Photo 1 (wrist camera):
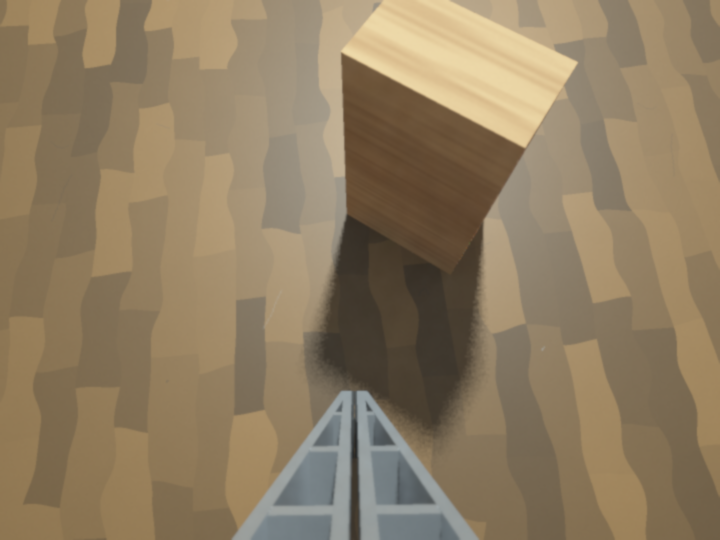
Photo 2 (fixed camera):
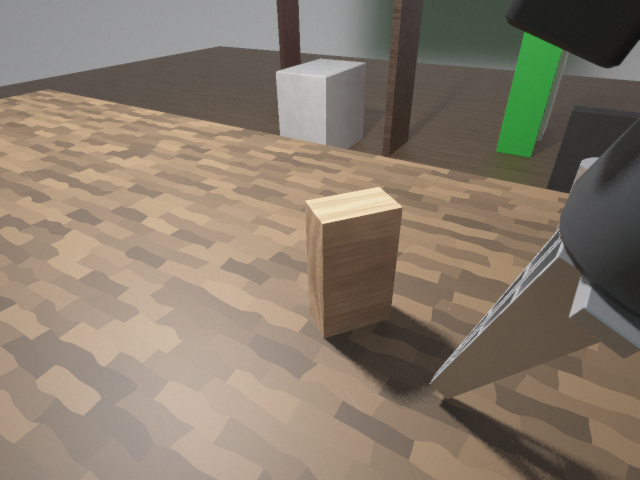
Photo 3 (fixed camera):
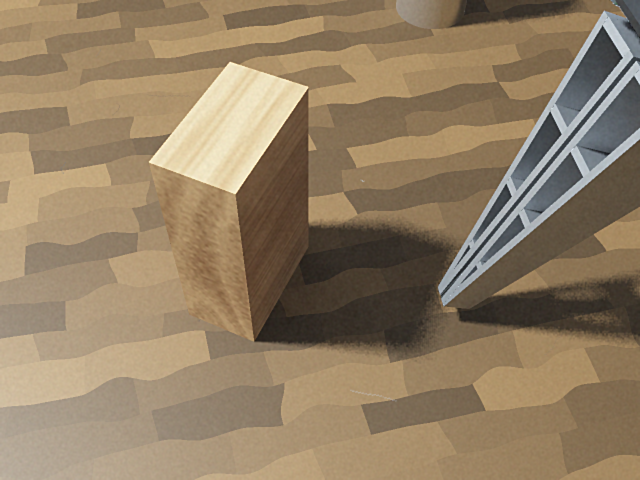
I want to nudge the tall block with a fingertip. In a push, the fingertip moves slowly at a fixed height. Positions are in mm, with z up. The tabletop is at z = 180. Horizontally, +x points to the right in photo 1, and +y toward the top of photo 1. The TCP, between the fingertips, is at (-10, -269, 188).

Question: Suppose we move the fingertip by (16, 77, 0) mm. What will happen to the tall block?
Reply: It slides, and turns clockwise by about 30° (seen from above).
